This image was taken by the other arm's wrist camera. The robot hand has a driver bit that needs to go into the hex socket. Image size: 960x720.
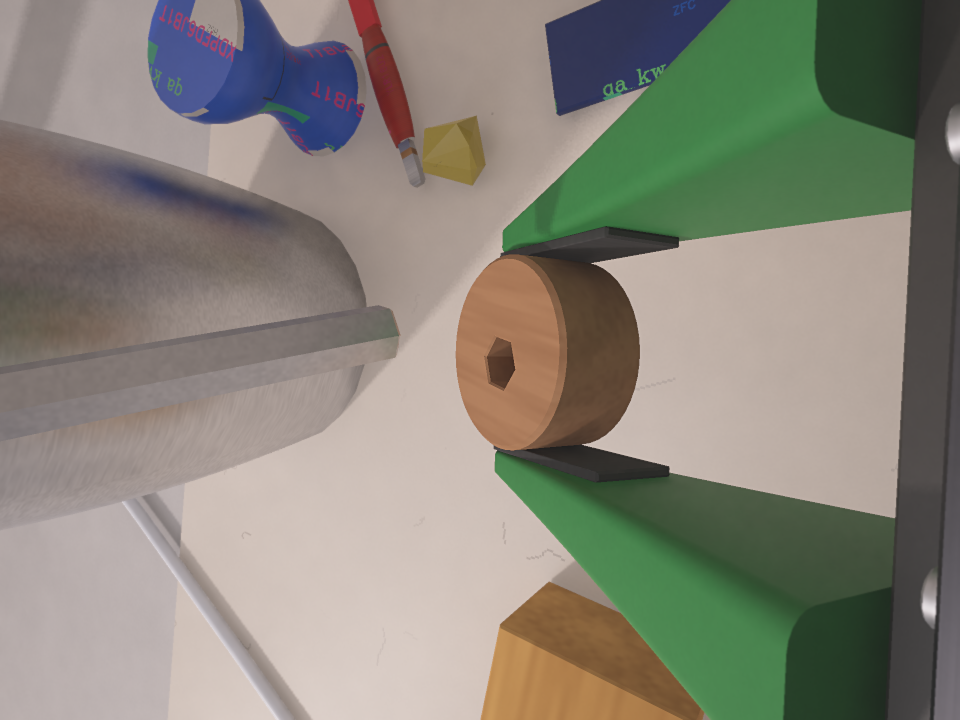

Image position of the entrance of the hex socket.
(499, 362)
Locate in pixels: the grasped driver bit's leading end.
(390, 330)
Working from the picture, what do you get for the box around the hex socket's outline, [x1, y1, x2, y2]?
[485, 337, 513, 387]
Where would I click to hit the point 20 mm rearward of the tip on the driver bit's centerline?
(256, 355)
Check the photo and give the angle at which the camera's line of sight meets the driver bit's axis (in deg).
68
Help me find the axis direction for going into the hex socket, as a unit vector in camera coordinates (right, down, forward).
[0.85, 0.00, 0.53]
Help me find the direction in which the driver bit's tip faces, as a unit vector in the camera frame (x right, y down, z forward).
[0.84, -0.20, 0.50]
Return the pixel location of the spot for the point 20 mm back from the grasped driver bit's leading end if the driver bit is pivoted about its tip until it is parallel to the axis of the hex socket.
(253, 326)
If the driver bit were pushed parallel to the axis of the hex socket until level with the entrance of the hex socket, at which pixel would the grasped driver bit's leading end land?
(503, 334)
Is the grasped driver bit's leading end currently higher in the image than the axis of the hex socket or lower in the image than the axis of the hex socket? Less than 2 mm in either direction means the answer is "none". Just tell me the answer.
Higher
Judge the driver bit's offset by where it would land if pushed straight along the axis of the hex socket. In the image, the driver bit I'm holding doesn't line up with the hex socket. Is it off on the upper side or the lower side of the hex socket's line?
upper
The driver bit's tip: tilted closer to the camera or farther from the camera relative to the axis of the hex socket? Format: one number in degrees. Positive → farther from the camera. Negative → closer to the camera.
-1
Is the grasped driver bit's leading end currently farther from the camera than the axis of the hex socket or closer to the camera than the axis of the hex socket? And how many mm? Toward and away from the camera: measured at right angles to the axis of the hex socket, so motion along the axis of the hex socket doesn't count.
1.3 mm closer
